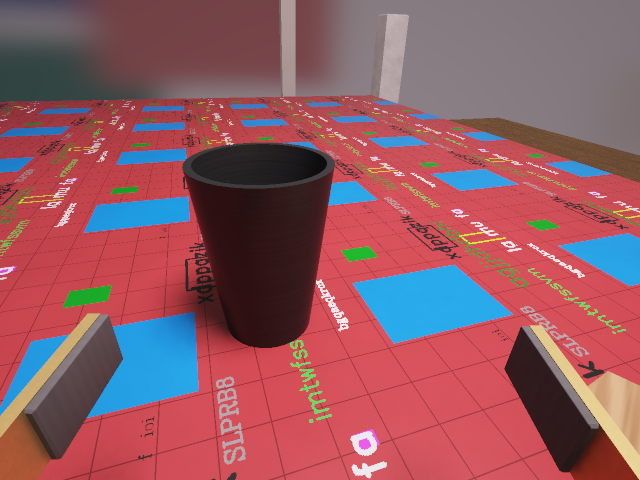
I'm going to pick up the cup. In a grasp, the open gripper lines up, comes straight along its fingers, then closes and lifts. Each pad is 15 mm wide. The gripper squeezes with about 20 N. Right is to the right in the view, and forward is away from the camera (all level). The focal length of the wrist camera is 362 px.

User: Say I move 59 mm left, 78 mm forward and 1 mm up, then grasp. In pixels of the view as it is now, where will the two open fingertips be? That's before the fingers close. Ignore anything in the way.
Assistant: (67, 205) and (297, 212)

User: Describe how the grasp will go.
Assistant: A finger hits the cup on the way in.
